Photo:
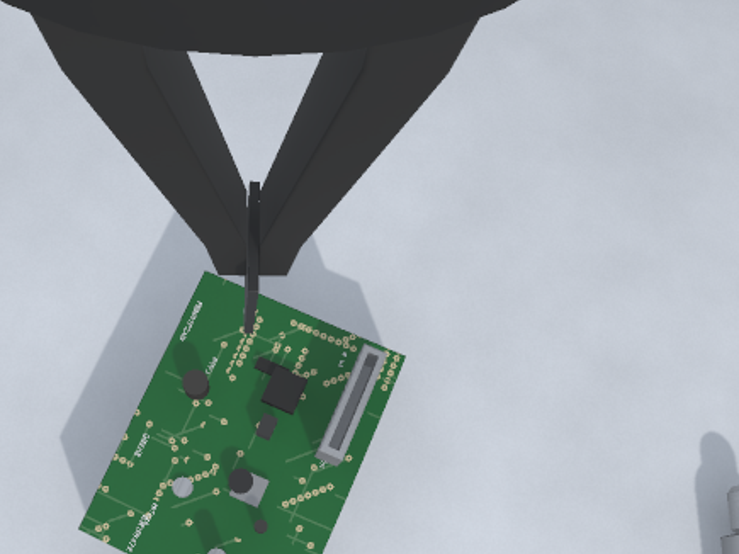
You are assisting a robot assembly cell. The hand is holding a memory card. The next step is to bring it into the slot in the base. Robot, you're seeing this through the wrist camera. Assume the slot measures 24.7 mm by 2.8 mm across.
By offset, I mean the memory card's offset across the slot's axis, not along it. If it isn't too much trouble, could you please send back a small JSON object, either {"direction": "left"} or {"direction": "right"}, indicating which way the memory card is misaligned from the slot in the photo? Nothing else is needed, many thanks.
{"direction": "left"}
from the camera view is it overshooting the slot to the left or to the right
to the left
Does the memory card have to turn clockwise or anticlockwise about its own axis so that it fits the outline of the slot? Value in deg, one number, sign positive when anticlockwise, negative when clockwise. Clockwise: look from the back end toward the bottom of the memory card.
-24
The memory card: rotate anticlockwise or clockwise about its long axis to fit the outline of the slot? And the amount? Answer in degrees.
Clockwise, 24°
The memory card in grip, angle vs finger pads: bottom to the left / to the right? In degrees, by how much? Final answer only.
Left, 2°
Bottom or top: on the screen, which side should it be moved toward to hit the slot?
bottom
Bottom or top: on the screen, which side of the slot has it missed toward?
top
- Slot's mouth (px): (354, 400)
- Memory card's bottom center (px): (248, 284)
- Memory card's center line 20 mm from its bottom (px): (251, 255)
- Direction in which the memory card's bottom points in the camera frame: [-0.03, 0.36, 0.93]
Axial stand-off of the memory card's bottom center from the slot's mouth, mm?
Hard to tell from nearly end-on: about 0 to 8 mm. A look from the side would settle it.
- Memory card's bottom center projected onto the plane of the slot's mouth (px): (248, 291)
